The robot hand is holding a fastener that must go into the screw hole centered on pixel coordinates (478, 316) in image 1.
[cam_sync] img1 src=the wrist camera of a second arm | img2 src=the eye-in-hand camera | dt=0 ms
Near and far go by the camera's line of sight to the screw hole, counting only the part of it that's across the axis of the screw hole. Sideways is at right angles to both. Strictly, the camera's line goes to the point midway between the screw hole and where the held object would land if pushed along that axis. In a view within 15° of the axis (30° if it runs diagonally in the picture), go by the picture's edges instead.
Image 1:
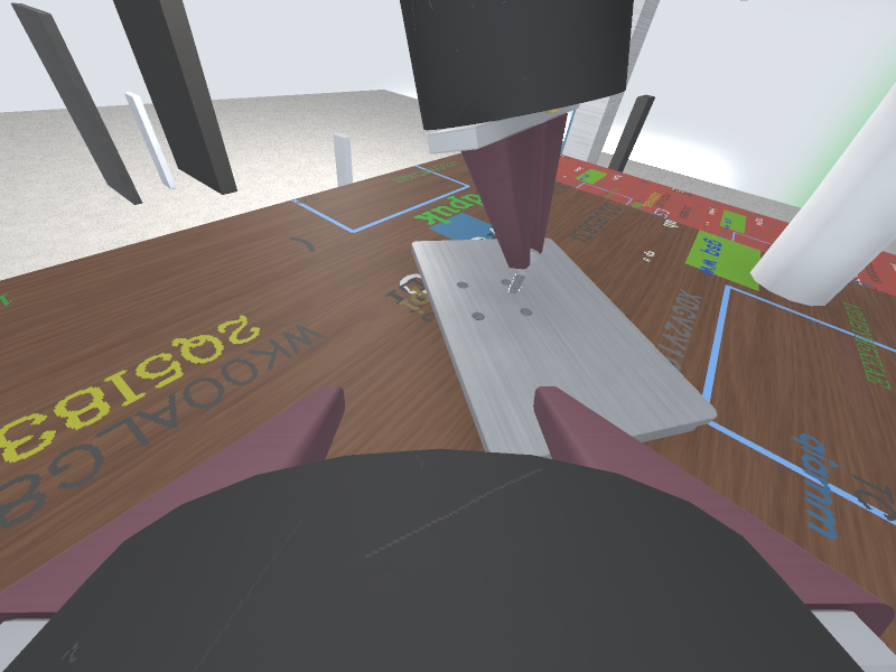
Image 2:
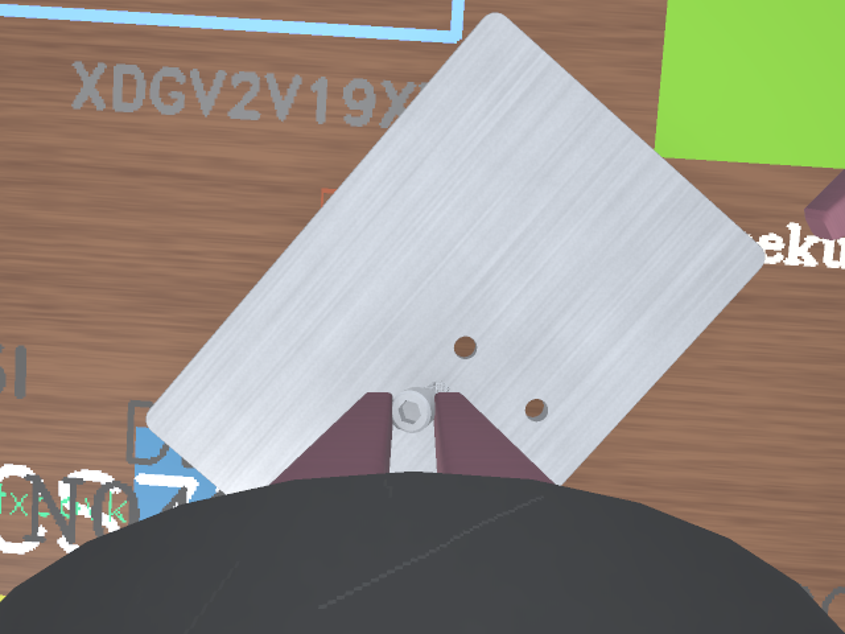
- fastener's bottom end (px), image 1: [512, 293]
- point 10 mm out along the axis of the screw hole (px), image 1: [482, 300]
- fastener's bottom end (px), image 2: [439, 391]
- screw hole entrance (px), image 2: [536, 410]
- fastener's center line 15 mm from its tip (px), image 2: [422, 403]
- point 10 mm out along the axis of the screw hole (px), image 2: [546, 420]
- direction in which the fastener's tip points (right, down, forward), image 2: [0.30, -0.02, 0.95]
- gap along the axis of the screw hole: 2.0 mm
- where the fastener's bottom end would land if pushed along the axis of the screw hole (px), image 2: [439, 389]
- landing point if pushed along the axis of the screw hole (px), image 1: [511, 296]
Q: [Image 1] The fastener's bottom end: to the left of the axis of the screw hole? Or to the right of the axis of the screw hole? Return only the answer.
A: right
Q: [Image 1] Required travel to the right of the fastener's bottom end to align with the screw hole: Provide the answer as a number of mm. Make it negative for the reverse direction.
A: -13.6
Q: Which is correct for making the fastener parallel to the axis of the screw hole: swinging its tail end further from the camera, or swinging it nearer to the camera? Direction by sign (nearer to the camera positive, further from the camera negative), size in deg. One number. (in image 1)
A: 16
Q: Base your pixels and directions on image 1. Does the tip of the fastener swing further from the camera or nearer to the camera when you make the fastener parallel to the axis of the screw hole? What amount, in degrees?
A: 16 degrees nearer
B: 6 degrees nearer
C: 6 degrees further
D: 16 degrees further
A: D
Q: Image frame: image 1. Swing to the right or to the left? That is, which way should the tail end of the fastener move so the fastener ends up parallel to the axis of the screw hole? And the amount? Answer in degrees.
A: 6 degrees left
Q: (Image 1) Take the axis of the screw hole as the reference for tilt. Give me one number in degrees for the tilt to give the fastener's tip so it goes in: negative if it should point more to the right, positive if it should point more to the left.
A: -6°
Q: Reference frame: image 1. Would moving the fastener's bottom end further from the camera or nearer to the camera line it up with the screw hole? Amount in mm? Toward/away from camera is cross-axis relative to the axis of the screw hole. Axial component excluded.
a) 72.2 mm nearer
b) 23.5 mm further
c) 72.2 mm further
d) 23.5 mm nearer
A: d
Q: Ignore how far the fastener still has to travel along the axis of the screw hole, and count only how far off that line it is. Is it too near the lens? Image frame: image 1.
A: No
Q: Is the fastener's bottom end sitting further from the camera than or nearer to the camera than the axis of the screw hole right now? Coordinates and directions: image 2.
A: nearer
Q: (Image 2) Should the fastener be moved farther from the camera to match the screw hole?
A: Yes
